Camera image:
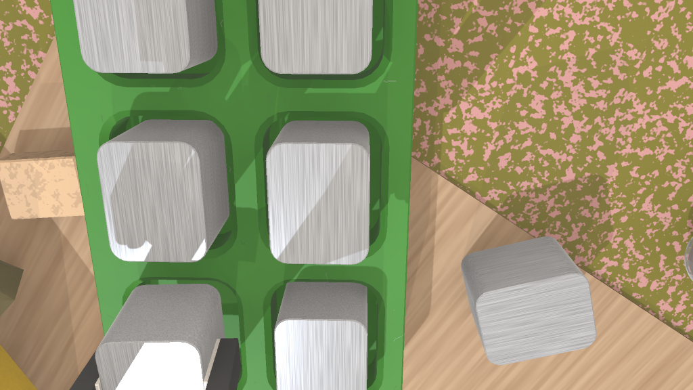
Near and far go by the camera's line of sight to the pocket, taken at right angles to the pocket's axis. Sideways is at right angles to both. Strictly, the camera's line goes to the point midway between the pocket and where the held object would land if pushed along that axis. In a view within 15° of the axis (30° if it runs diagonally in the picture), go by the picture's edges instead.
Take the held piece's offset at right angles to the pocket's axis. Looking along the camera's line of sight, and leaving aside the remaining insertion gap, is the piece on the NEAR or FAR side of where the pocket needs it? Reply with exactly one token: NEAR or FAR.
NEAR
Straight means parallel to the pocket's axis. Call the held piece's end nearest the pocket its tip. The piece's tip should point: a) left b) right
b
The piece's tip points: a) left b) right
a
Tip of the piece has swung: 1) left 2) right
1
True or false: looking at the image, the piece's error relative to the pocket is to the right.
False
